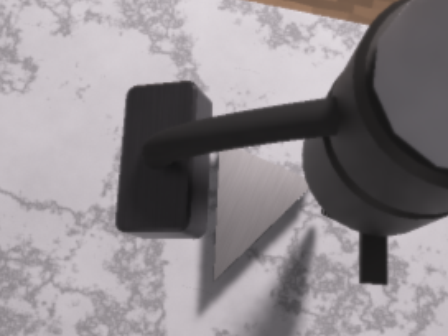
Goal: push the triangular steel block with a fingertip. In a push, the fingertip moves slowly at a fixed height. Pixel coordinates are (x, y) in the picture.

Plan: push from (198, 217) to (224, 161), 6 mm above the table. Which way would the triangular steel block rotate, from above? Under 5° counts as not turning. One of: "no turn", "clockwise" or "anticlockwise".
clockwise
